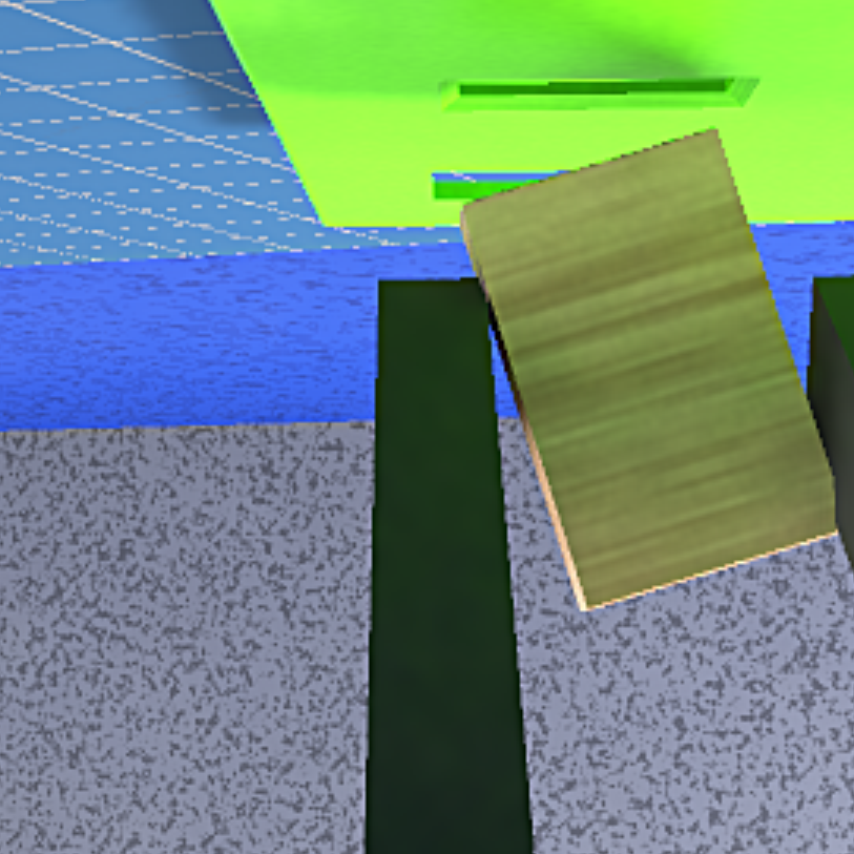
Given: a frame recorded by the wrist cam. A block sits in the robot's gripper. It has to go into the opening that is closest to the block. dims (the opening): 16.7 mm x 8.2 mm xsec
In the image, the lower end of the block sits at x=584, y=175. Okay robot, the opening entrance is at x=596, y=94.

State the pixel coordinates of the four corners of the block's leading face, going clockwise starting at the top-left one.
x=460, y=203, x=716, y=125, x=702, y=149, x=458, y=223
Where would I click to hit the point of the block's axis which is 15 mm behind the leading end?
x=659, y=409
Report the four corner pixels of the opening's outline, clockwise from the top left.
x=458, y=84, x=741, y=80, x=727, y=104, x=459, y=108
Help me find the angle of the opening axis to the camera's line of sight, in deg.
79.8
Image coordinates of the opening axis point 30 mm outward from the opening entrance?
x=604, y=590
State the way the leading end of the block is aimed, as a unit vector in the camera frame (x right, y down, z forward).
[-0.29, -0.95, 0.13]
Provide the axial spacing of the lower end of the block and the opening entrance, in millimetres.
5
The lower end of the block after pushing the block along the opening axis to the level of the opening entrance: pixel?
x=583, y=97
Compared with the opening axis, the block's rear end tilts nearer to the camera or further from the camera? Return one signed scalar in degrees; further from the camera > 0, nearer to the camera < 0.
-0.7
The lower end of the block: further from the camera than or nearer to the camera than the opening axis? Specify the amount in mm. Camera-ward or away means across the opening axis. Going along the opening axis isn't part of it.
1 mm further
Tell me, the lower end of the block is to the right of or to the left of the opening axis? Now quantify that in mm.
1 mm left
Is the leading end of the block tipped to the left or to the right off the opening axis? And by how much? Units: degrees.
16.7° left
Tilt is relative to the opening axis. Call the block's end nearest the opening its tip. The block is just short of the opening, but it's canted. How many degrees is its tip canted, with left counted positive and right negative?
+16.7°
